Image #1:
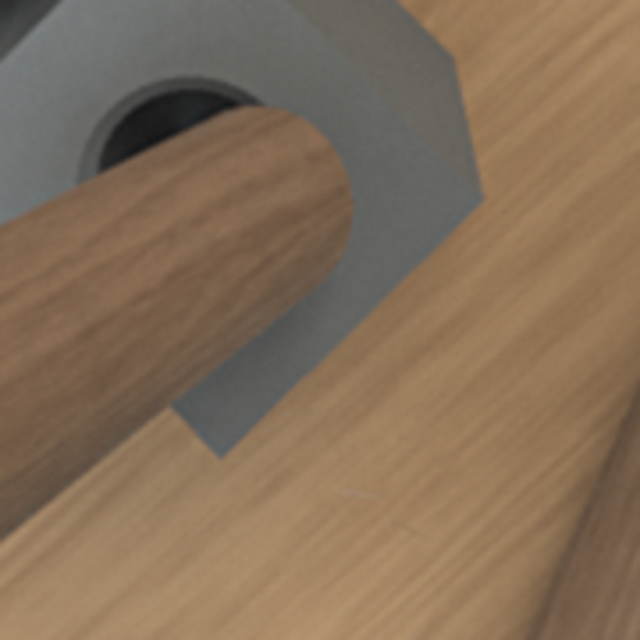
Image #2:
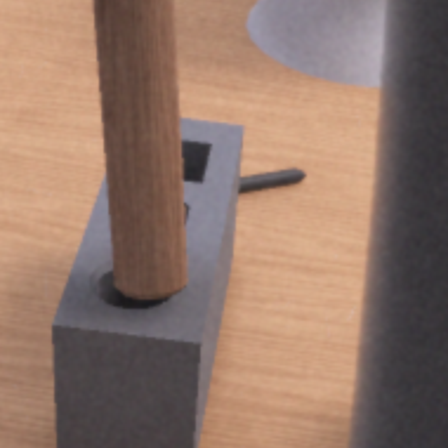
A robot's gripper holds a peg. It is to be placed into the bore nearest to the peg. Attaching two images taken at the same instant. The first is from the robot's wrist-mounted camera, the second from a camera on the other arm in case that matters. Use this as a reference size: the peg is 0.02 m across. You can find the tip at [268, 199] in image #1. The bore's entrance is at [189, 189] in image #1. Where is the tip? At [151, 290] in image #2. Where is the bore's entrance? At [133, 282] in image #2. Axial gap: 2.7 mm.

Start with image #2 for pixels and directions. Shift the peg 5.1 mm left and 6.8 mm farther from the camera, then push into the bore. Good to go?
No. Tilt the peg's rear end 5° right and 18° closer to the camera, pivoting on its tip. Then make that move, and slide it straight in.
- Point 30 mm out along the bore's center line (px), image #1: [170, 299]
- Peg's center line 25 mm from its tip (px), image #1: [183, 254]
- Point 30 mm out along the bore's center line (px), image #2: [135, 188]
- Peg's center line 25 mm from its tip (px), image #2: [146, 199]
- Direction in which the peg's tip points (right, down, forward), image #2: [0.01, 0.90, 0.43]
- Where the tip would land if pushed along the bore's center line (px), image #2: [151, 298]
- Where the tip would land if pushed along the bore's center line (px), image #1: [268, 190]

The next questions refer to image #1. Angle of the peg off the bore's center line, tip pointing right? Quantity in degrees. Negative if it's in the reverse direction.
+18

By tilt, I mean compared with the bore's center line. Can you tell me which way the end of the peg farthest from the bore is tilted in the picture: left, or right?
Left
